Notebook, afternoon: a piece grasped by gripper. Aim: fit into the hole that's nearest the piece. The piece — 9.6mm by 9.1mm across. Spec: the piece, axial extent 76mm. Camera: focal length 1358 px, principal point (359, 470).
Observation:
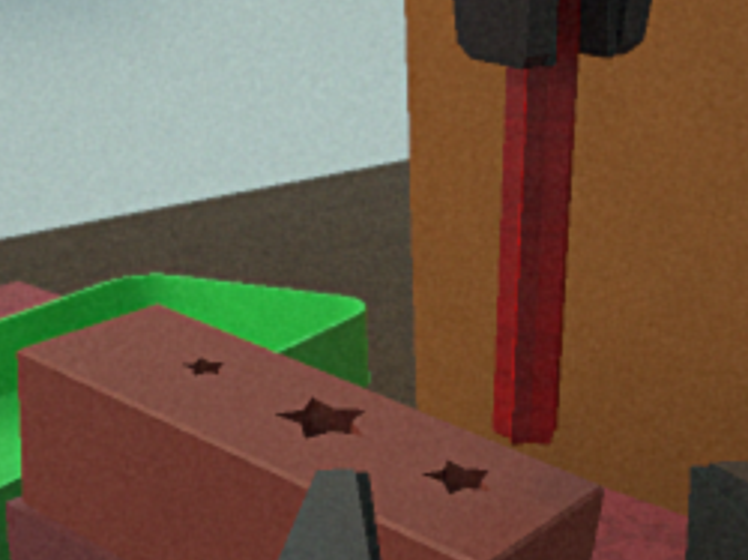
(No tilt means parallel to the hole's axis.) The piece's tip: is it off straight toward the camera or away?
Toward, by 6°.

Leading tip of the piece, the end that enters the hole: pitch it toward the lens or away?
Away

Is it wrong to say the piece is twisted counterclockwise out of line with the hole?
Yes

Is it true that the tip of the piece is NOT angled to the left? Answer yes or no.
yes

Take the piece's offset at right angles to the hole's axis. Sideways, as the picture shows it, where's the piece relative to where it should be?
Too far right

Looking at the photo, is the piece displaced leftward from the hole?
No
